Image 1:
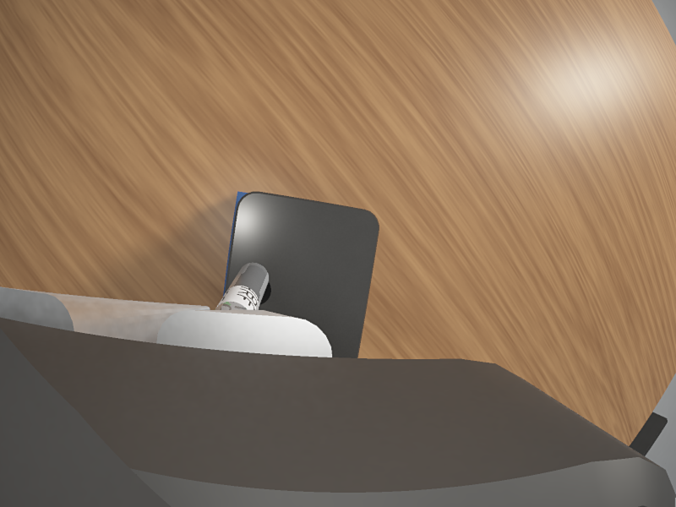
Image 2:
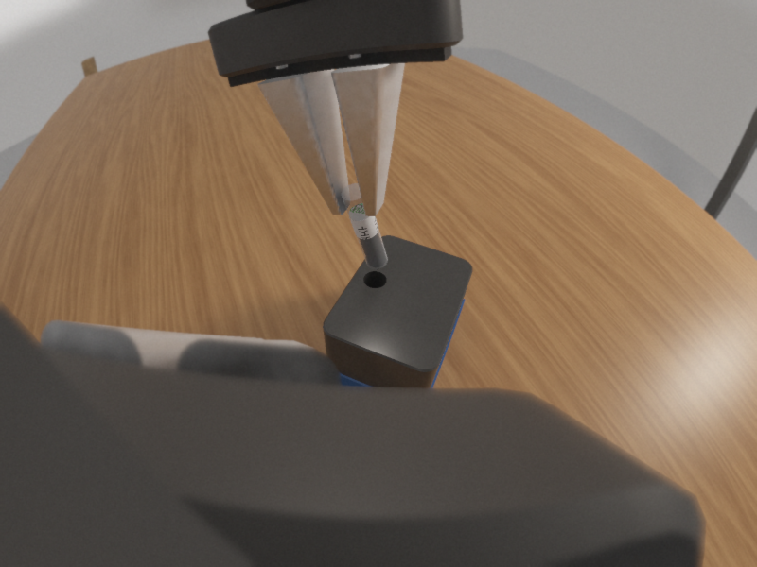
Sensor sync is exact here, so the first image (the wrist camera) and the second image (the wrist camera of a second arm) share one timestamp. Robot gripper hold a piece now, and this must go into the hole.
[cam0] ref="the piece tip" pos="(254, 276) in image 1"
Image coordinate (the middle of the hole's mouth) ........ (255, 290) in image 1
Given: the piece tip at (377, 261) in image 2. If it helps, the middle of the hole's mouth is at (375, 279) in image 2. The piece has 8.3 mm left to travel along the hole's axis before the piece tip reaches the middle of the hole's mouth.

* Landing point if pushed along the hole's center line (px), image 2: (376, 270)
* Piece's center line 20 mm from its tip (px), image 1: (245, 293)
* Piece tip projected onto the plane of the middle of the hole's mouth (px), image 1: (253, 273)
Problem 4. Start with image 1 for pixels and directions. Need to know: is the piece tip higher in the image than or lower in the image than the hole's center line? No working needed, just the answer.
Higher
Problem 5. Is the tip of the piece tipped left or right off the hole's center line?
Right
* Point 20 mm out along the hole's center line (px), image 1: (257, 298)
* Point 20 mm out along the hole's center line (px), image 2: (376, 256)
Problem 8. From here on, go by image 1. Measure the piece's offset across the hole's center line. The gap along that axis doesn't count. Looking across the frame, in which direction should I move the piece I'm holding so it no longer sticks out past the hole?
To the right.
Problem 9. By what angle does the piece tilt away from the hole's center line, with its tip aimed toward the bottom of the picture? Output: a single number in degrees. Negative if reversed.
-11
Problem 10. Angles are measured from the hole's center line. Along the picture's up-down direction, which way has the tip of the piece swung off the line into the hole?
Upward
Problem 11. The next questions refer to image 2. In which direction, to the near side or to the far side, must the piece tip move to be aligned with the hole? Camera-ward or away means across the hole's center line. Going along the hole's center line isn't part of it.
Near side
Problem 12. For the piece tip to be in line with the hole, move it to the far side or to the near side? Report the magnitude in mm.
7.7 mm to the near side
